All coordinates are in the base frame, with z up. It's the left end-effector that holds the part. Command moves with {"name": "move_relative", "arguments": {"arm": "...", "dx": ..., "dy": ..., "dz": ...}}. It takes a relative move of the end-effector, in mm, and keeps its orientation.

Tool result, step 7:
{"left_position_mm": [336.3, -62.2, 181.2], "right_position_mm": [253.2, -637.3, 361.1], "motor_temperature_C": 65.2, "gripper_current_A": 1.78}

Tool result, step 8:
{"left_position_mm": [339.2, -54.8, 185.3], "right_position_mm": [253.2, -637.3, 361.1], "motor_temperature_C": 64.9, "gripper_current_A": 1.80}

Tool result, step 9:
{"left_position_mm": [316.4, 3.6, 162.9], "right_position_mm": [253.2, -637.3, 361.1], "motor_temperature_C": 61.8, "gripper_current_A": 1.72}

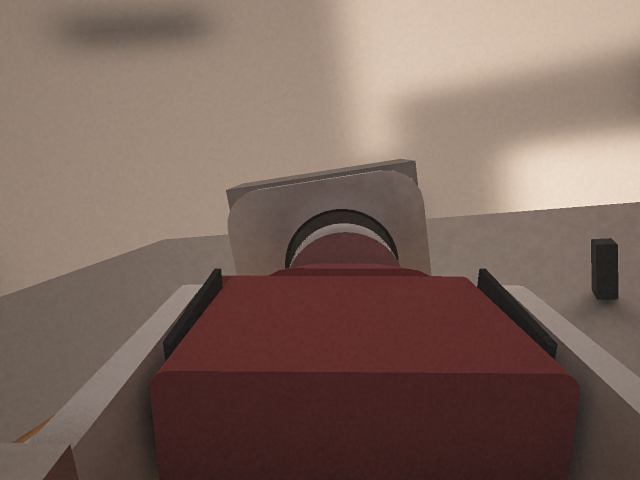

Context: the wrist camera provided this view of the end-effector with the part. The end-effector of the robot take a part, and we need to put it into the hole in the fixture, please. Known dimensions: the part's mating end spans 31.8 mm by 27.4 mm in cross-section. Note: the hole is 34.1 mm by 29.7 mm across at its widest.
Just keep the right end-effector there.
{"name": "move_relative", "arguments": {"arm": "right", "dx": 0.0, "dy": 0.0, "dz": 0.0}}

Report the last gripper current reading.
1.72 A

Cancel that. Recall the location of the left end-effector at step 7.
[336.3, -62.2, 181.2]
